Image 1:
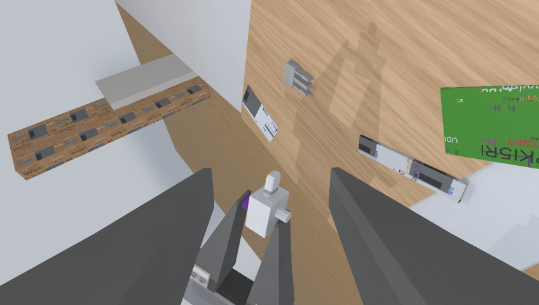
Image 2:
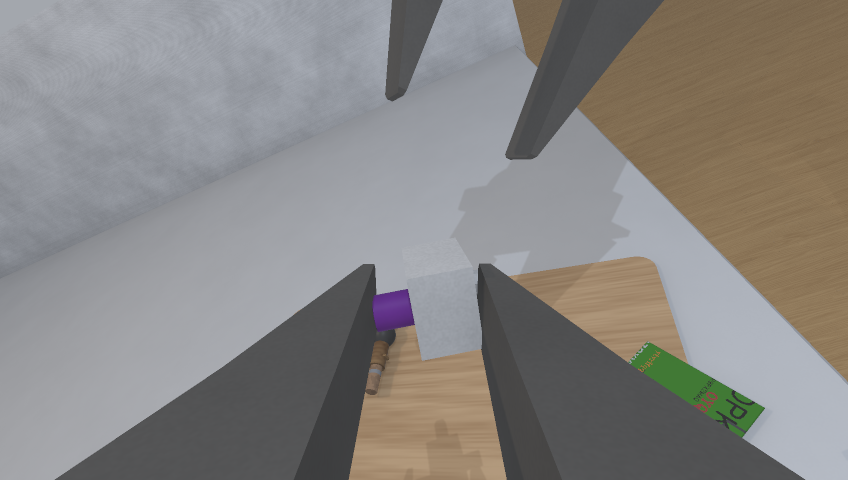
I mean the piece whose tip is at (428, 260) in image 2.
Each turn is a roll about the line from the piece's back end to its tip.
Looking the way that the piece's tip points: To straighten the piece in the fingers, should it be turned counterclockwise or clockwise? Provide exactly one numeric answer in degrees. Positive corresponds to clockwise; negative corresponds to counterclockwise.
+9.2
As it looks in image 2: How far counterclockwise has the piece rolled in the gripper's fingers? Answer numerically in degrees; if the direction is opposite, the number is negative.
+9.2
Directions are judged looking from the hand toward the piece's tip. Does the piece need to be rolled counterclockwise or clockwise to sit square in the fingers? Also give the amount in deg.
9.2 deg clockwise
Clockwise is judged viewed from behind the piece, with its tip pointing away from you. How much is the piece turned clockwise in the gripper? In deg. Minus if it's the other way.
-9.2
